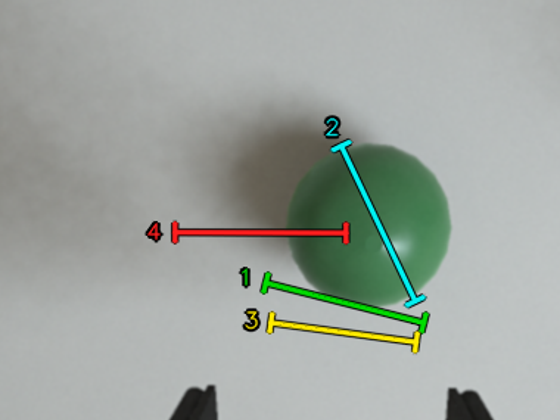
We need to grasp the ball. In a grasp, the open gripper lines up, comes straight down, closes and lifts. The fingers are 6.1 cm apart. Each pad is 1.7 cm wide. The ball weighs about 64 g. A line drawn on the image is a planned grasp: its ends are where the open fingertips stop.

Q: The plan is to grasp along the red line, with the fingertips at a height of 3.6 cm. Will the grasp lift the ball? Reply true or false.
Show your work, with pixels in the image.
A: Open fingertips: [175, 232] and [346, 233]
Way in: a finger hits the ball at [365, 244].
Answer: false
